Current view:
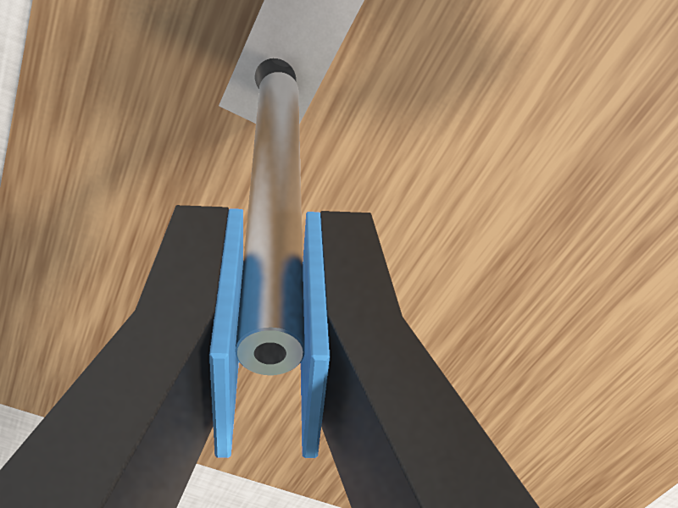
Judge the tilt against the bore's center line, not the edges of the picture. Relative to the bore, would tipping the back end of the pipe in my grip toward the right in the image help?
No
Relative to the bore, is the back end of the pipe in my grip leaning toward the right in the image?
Yes
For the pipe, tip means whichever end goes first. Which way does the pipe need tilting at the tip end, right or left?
Right
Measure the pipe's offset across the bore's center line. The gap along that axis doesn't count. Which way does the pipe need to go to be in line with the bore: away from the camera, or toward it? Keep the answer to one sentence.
It needs to go toward the camera.
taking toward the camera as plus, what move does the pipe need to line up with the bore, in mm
+0.9 mm
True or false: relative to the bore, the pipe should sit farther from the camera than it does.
False
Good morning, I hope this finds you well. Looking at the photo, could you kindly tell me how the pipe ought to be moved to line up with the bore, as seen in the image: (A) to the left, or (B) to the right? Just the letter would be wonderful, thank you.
A
